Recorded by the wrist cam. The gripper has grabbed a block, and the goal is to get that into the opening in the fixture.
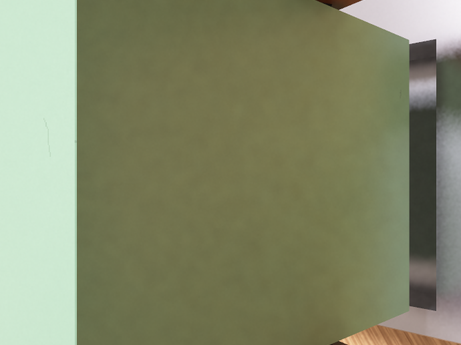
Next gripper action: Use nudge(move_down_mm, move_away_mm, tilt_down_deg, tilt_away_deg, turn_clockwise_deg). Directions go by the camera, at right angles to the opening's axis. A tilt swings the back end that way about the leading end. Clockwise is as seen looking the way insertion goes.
nudge(-0.1, -0.6, 0, 0, 0)
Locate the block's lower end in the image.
(342, 175)
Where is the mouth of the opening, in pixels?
(364, 175)
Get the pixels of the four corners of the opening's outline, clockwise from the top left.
(305, 63), (436, 38), (436, 311), (304, 286)
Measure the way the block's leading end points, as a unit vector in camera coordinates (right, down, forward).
[0.66, 0.00, 0.75]
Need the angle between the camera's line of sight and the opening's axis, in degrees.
32.5
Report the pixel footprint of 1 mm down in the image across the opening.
4.0
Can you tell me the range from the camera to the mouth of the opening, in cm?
12.8 cm
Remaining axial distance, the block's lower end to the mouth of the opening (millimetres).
8.5 mm
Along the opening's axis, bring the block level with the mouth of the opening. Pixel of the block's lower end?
(361, 175)
